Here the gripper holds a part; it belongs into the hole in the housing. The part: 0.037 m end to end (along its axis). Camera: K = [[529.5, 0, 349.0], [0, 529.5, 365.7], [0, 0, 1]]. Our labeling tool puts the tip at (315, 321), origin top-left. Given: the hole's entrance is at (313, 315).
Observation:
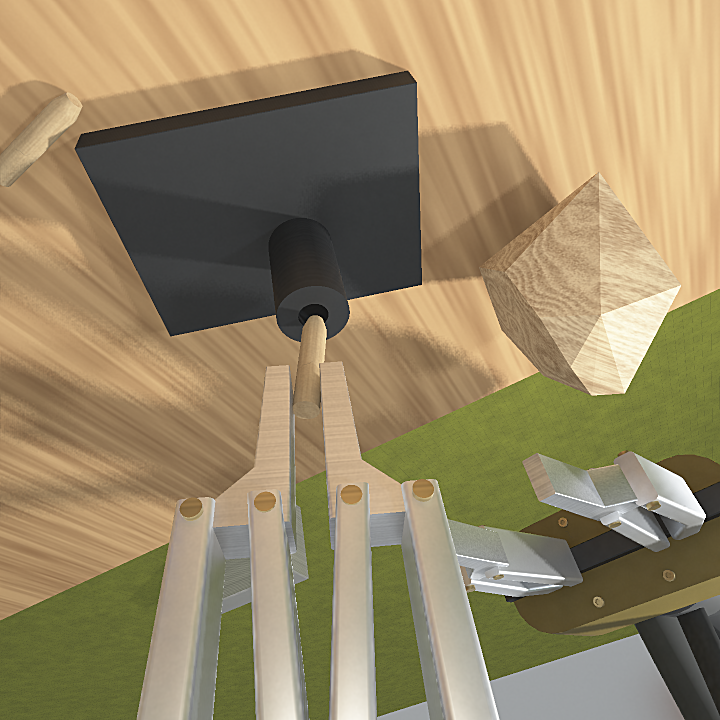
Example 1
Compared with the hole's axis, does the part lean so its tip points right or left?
Right
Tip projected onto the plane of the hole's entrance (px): (315, 320)
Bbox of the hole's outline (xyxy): [298, 303, 328, 327]
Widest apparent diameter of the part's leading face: 16 px
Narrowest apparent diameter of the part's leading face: 12 px
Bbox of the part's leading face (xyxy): [307, 315, 323, 327]
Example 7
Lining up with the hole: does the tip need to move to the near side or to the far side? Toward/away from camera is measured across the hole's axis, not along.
Near side
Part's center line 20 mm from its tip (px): (310, 366)
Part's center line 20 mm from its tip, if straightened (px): (324, 365)
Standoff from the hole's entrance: 0.6 mm
